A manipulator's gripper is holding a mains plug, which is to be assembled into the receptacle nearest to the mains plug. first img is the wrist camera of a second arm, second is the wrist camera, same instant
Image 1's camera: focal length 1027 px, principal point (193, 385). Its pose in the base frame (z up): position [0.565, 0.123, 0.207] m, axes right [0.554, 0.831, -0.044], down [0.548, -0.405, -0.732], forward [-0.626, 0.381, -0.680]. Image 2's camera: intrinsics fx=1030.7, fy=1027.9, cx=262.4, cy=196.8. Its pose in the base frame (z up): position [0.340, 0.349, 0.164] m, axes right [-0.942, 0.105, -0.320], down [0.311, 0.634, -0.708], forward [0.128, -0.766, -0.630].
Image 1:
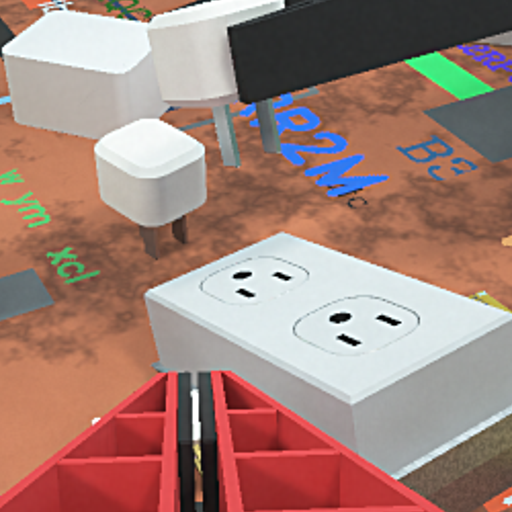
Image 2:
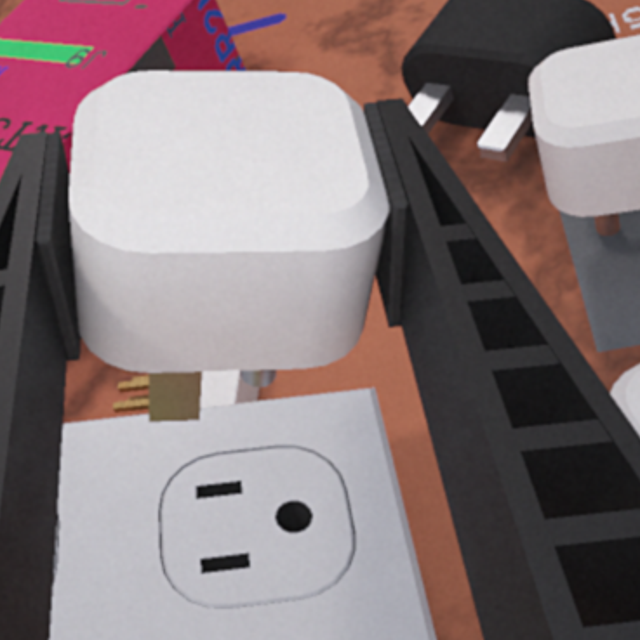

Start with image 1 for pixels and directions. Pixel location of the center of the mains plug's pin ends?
(242, 158)
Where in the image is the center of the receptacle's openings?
(253, 280)
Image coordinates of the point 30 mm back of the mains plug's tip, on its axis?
(218, 42)
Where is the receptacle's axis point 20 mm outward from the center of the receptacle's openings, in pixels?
(241, 214)
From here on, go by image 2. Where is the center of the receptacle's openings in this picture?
(255, 521)
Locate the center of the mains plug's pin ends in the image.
(212, 376)
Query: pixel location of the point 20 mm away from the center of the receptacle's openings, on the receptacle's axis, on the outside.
(247, 440)
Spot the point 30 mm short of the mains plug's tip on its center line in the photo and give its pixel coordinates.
(224, 203)
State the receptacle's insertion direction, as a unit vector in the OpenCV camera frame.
[0.05, 0.77, 0.64]
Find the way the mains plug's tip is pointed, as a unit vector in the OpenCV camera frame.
[-0.07, 0.75, 0.66]
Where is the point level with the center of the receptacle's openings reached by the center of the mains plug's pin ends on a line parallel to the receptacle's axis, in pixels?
(231, 531)
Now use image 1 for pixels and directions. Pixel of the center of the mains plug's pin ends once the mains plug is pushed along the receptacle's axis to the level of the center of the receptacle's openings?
(264, 281)
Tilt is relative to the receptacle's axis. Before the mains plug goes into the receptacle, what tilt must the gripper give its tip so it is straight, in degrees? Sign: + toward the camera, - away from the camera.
-7°
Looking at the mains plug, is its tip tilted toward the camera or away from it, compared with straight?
toward
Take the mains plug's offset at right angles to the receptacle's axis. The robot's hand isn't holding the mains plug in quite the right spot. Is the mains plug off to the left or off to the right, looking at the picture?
It's off to the right.
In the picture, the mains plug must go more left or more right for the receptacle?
More left
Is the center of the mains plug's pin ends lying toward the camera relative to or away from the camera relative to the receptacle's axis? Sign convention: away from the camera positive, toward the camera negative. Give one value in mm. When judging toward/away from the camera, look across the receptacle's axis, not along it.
-2.6
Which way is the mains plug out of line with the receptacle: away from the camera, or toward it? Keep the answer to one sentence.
It is out of line toward the camera.
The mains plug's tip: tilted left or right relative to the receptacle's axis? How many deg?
Right, 1 degree
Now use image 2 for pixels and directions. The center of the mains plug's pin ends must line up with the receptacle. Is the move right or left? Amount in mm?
Right, 3.8 mm
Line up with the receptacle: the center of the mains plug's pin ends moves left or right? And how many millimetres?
Right, 3.8 mm
